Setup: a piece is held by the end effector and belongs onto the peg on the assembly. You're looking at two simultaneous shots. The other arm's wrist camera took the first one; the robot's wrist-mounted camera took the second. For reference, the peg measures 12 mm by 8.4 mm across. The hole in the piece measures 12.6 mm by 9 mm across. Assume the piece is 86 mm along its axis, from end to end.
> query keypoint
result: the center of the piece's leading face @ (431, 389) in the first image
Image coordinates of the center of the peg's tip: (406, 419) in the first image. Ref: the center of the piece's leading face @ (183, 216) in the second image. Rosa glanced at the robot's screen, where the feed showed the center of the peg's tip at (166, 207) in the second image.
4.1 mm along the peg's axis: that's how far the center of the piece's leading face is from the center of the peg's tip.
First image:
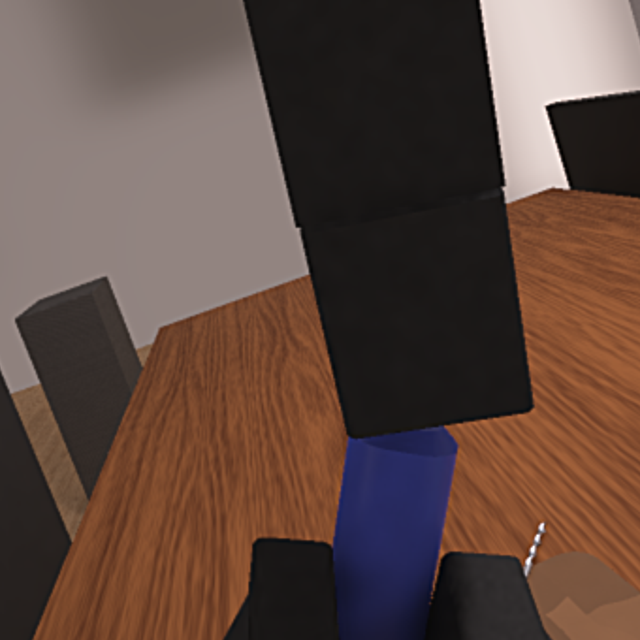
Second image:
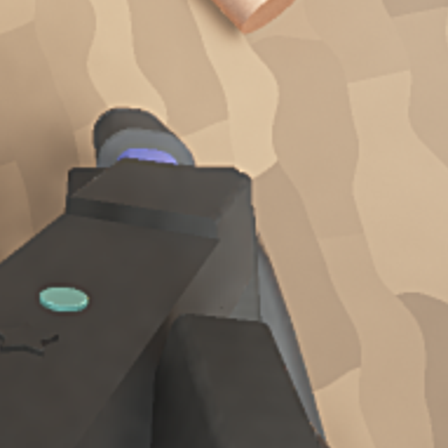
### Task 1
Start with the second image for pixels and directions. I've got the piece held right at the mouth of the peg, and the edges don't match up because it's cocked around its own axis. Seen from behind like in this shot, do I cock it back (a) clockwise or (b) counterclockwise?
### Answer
a

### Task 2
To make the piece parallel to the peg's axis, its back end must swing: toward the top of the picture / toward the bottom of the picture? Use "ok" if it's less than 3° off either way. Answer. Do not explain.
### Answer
Up

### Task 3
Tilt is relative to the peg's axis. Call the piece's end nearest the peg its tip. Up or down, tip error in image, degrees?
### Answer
Up 8°

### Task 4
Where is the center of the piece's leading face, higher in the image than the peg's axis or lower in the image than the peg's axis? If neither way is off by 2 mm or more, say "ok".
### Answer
ok

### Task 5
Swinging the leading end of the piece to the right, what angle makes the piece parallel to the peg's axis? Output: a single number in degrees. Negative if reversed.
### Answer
-19
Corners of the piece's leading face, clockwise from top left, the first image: (344, 369), (504, 342), (537, 413), (347, 442)
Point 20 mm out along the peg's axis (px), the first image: (434, 243)
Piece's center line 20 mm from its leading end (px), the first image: (399, 217)
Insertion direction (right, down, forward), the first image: [-0.11, 0.97, 0.20]
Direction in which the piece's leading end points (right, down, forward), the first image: [0.23, 0.92, 0.31]
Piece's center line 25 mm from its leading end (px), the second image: (133, 274)
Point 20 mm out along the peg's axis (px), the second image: (179, 232)
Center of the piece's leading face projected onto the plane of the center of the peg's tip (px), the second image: (180, 211)
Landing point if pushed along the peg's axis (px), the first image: (425, 423)

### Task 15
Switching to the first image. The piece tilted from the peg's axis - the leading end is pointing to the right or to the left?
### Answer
Right

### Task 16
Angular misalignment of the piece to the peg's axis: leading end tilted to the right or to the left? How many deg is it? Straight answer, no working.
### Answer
17° right
